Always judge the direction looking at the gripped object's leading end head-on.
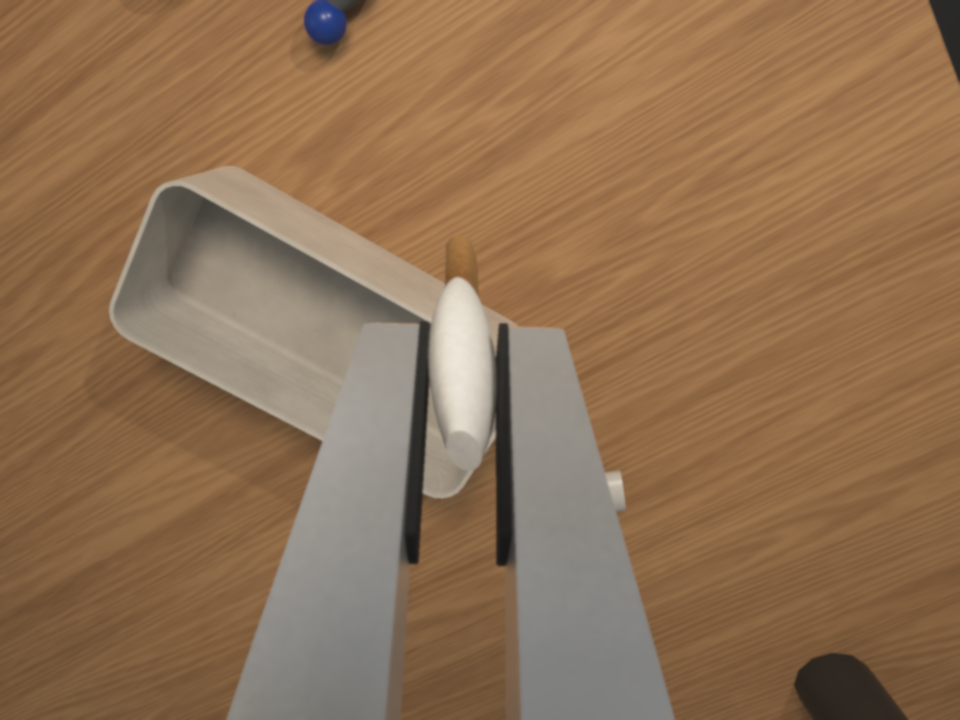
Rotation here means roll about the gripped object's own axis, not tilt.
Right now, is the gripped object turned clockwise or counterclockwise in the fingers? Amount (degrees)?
17 degrees clockwise
